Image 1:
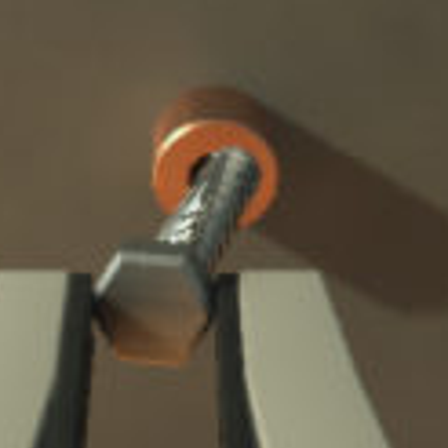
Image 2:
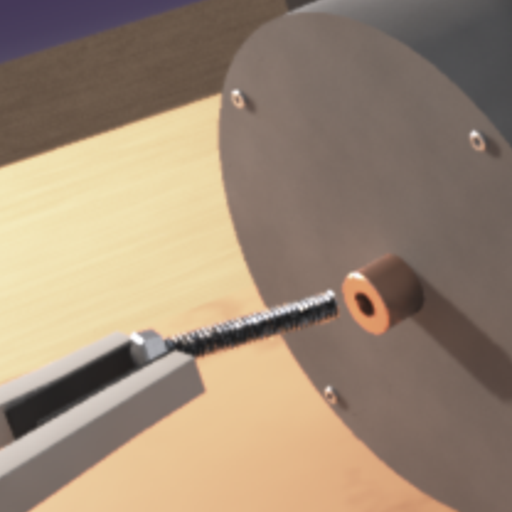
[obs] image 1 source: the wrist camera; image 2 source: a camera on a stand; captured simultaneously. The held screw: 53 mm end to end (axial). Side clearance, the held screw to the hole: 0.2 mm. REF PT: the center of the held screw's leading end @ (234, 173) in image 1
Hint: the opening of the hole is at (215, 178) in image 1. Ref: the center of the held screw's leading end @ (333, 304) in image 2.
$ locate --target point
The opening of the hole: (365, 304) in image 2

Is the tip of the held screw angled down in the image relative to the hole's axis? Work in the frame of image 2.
Yes

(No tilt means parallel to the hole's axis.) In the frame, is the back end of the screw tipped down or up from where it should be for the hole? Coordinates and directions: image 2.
up

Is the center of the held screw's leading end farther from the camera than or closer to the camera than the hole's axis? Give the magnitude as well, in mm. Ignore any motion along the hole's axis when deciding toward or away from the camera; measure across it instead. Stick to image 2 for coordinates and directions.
4.7 mm closer

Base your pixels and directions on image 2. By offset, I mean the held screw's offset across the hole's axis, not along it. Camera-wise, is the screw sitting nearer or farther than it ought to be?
nearer

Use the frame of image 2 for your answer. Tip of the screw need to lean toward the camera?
No

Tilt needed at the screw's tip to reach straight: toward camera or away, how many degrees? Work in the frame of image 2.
Away, 7°

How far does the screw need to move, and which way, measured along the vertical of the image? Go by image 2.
4.2 mm toward the bottom

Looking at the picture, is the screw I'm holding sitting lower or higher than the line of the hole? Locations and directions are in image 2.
higher

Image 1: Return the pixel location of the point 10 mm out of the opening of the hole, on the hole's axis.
(217, 209)

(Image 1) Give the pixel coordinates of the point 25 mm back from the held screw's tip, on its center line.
(199, 230)

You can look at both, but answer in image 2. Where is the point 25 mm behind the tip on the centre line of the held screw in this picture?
(244, 330)

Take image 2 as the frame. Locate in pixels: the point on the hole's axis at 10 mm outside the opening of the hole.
(336, 321)

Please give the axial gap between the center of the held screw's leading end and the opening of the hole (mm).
10.6

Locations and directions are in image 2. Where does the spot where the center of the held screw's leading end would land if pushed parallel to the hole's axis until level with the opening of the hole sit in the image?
(364, 287)

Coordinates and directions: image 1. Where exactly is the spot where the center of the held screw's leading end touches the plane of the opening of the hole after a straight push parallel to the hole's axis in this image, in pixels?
(232, 142)
